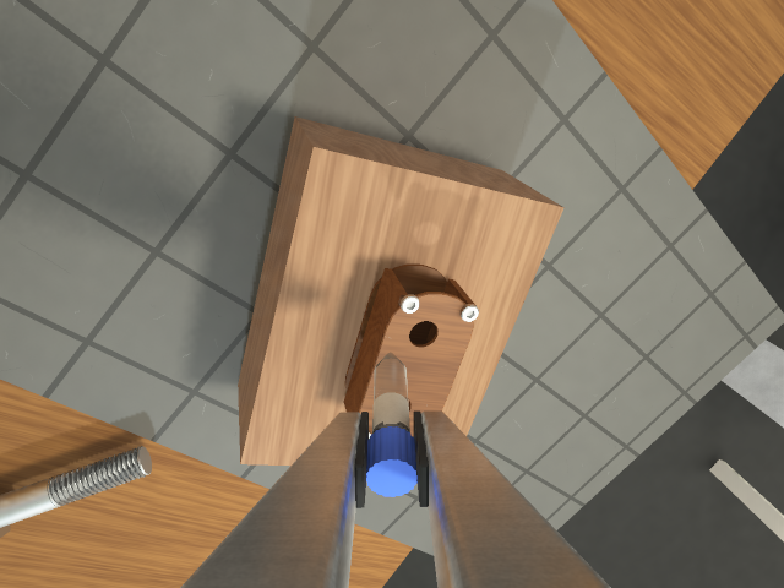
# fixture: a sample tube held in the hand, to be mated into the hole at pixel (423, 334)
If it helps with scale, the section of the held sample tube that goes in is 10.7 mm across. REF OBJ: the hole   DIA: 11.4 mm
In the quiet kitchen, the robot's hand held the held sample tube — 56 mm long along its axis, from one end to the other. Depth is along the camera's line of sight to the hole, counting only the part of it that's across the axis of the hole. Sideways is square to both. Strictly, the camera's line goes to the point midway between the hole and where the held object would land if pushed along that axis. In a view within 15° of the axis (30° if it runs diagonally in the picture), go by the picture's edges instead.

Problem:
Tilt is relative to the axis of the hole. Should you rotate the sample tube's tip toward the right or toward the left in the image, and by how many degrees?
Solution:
Toward the left, 13°
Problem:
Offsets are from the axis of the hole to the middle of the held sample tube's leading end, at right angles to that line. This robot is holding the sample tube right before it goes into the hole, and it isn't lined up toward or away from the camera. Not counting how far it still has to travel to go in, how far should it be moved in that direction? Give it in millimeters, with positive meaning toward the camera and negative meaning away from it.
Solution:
-7.6 mm
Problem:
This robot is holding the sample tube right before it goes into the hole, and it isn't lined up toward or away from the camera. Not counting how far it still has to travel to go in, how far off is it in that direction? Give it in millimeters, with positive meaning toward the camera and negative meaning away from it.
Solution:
+7.6 mm
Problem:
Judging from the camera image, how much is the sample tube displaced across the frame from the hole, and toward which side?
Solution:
14.2 mm toward the left
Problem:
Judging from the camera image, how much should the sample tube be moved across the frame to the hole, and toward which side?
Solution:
14.2 mm toward the right
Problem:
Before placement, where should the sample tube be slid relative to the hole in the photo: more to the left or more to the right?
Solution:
It should be slid more to the right.
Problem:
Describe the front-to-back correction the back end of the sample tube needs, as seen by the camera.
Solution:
Leaning away from the camera
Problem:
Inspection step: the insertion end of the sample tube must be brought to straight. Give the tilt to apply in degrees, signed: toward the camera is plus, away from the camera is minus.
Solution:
6°
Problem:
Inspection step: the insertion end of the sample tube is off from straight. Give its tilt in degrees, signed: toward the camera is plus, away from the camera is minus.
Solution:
-6°
